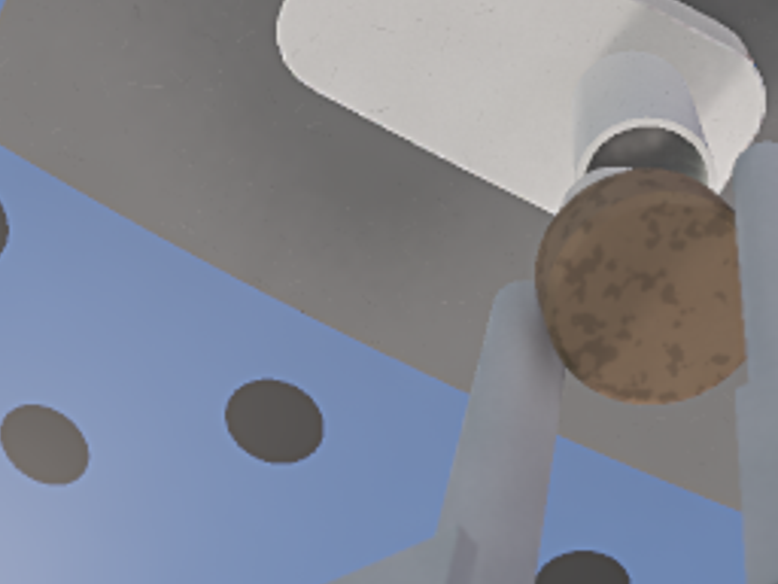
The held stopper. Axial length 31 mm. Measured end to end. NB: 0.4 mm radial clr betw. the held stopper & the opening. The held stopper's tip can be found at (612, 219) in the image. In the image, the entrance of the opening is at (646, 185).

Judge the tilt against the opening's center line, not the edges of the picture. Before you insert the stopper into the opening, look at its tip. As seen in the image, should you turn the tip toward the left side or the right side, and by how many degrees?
The right side, 8 degrees
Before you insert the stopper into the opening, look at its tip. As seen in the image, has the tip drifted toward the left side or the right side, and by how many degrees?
The left side, 8 degrees
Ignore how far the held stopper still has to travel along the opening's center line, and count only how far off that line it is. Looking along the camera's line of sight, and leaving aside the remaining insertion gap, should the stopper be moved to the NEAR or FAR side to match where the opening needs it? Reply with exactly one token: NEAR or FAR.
FAR
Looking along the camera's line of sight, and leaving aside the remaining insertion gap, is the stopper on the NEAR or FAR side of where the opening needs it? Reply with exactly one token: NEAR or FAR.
NEAR
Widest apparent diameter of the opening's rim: 126 px
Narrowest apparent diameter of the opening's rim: 115 px
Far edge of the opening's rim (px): (654, 241)
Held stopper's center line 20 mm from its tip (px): (641, 270)
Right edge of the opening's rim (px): (708, 175)
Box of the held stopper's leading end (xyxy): [558, 167, 665, 271]
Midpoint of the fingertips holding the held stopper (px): (649, 247)
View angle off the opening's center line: 22°
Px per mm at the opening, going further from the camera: 6.3
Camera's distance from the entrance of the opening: 19.9 cm
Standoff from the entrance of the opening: 24.2 mm
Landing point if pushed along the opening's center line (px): (604, 155)
